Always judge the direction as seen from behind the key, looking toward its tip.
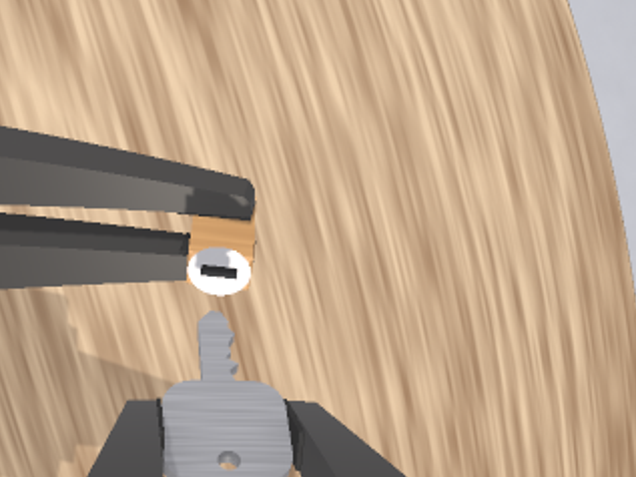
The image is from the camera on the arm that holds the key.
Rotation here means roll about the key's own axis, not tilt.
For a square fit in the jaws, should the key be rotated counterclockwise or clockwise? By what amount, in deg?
0 degrees
